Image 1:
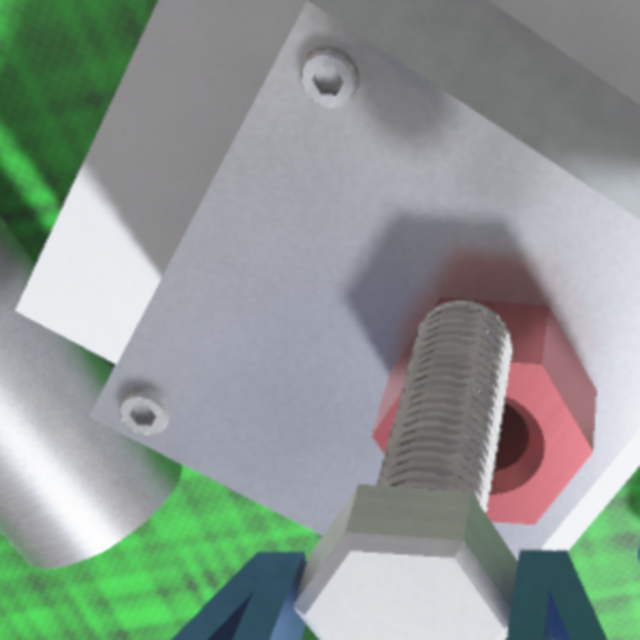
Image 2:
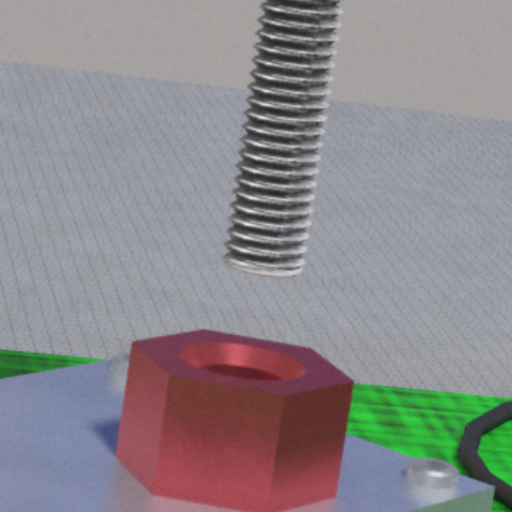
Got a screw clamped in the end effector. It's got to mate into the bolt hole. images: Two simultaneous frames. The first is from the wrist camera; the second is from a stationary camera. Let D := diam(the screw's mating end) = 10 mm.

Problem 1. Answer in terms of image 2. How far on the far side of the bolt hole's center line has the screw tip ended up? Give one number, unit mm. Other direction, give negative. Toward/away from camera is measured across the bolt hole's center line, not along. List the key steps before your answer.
Image 2: leading end at (262, 267), bolt hole at (242, 361)
Image 1: leading end at (465, 341), bolt hole at (482, 444)
Let g be the gap along the axis, d the offset away from image 2's camera, and s the offset to the right in image 2
s ≈ 0.7 mm
In image 2 it looks 11.4 mm out along the axis: 0.97 g + 0.26 d = 11.4
In image 1 it looks -10.2 mm out along the axis: 0.56 g - 0.81 d - 0.2 s = -10.2
Solving: g = 7.1 mm, d = 17.3 mm
Answer: 17.3

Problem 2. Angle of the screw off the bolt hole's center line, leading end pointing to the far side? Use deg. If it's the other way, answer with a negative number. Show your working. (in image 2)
If it were straight, the screw would be seen about 77° from end-on
It's seen about 77° from end-on
Its back end leans 77 - 77 = 0°
Answer: 0

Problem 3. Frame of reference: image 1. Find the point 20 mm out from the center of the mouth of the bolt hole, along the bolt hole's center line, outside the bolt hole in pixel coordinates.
(464, 548)

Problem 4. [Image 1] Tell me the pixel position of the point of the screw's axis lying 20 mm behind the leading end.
(442, 446)

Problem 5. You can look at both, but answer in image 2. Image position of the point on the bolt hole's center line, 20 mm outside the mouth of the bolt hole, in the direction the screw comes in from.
(268, 190)

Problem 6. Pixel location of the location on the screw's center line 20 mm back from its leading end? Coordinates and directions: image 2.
(286, 103)

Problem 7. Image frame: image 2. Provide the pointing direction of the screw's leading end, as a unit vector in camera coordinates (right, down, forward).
[-0.15, 0.97, 0.19]

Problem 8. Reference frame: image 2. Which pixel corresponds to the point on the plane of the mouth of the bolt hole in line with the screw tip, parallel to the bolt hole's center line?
(253, 324)

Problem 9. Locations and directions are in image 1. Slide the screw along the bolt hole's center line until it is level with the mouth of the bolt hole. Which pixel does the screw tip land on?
(471, 309)
